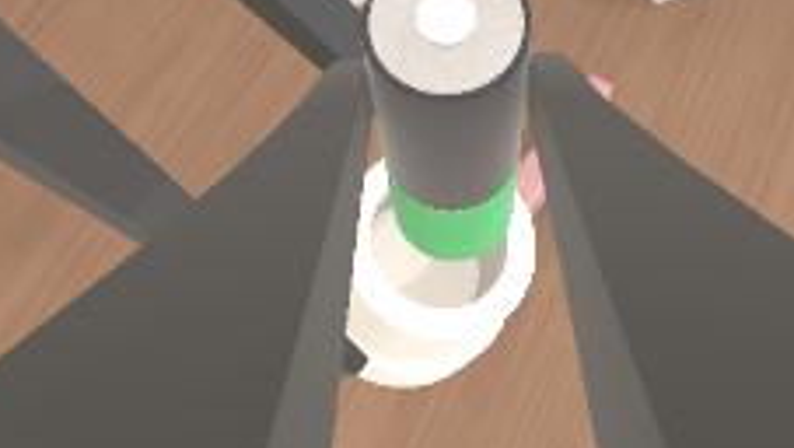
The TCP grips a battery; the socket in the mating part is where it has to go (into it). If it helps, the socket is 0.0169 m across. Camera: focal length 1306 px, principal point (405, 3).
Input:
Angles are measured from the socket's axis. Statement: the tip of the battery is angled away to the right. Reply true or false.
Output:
true
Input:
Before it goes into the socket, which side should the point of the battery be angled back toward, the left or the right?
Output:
It should be angled back toward the left.
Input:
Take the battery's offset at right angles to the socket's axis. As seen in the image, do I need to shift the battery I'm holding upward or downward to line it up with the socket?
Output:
downward
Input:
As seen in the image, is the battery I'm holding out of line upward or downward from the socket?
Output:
upward
